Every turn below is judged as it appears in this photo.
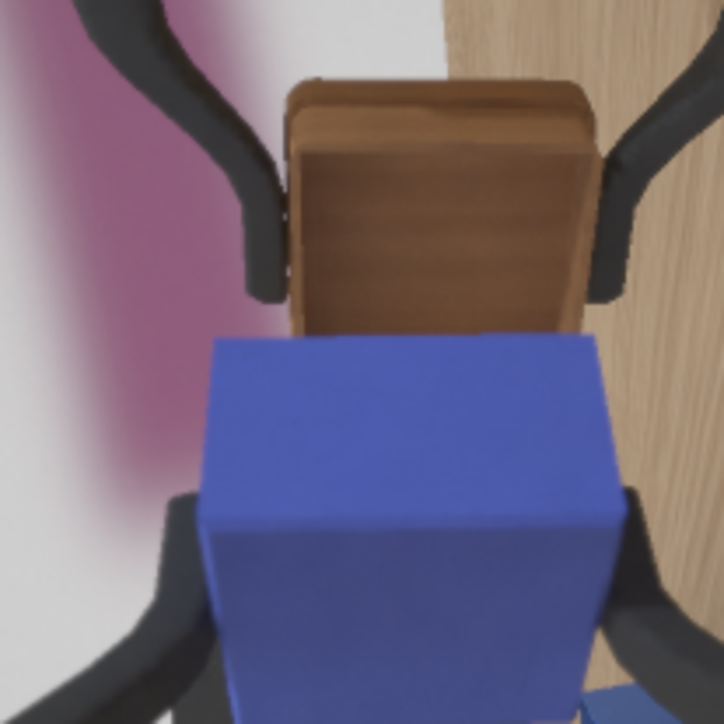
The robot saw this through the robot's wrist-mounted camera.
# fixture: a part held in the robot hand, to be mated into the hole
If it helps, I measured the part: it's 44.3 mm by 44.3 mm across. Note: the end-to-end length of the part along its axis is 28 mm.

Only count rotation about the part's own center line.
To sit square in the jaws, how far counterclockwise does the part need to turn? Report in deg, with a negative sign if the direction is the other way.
0
